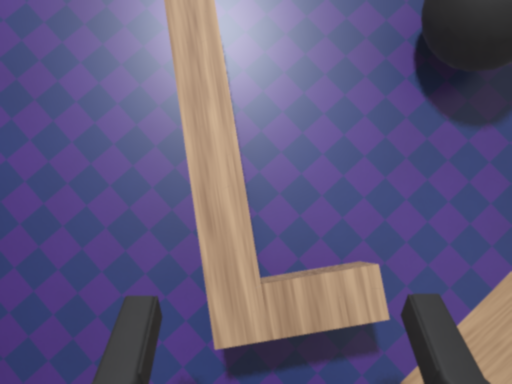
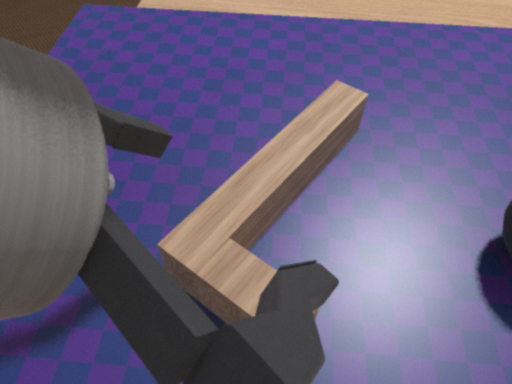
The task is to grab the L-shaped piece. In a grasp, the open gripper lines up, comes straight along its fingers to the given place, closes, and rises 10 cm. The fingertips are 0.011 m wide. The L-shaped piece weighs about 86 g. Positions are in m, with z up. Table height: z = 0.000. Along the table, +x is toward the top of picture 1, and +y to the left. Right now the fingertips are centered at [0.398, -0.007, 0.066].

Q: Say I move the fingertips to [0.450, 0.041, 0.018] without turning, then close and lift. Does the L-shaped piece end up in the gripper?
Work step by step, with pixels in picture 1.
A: Open fingertips: [82, 174] and [257, 174]
Their height above the table: 0.018 m
Way in: clear.
The fingers overlap it by 0.023 m from their tips.
Width at the pads: 0.022 m
Once gripped, the pads press on it head-on.
Weight: about 86 g
Center of mass: [240, 196]
The pads can hold that.
Answer: Yes
